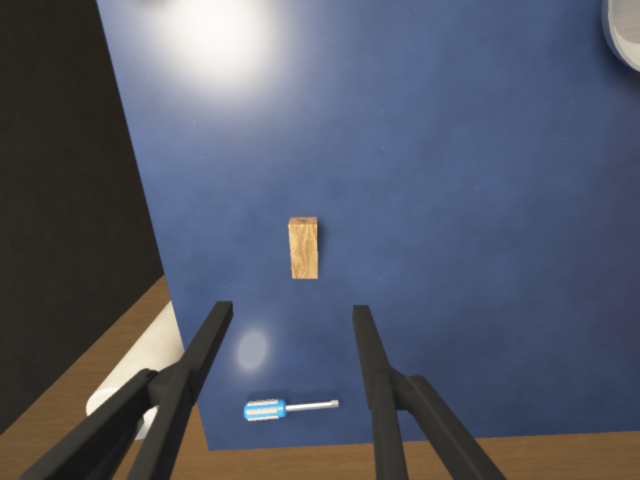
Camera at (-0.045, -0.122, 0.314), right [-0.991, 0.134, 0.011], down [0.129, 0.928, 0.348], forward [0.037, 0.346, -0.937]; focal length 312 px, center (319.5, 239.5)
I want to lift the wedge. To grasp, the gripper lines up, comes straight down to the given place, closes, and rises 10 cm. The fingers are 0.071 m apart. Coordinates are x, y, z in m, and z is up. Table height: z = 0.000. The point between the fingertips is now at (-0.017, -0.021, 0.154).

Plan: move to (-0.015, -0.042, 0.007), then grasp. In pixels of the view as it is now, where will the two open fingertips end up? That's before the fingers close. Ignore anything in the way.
(263, 210) and (333, 212)

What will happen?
A finger catches its edge, and pushes it aside.
